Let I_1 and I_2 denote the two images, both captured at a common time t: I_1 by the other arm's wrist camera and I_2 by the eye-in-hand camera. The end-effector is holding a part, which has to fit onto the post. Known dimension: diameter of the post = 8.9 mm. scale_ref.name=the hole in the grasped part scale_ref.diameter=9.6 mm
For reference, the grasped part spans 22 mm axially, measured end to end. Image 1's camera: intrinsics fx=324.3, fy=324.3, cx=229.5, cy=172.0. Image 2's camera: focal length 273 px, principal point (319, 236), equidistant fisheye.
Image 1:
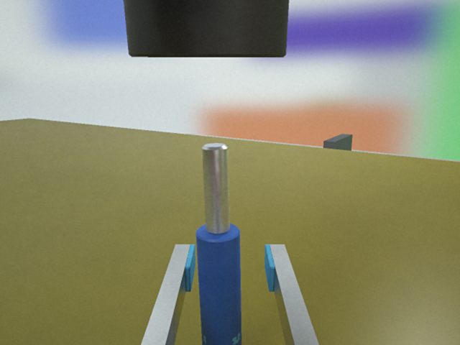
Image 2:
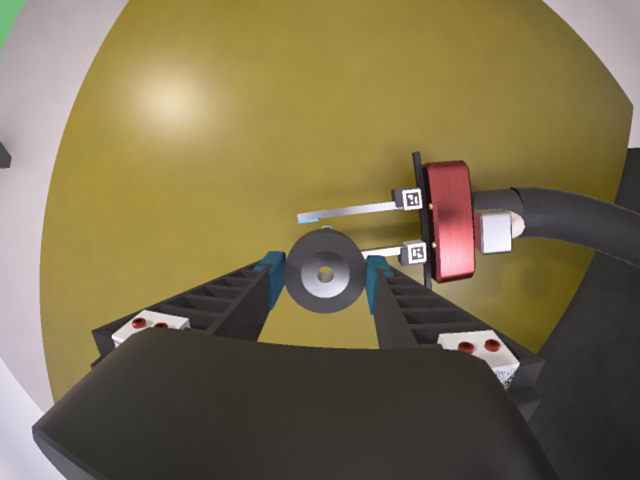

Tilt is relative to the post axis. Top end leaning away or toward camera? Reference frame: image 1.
toward
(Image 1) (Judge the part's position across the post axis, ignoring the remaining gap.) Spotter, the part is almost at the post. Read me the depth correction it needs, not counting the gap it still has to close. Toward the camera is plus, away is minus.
-4 mm
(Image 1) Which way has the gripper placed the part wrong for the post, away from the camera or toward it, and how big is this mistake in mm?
Toward the camera, 4 mm.
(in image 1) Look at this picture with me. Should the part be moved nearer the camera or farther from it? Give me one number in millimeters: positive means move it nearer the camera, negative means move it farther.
-4 mm
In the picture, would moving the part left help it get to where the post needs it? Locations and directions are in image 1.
No
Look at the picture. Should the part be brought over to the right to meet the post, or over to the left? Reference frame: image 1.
right
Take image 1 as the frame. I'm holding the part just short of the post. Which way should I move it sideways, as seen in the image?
Right.
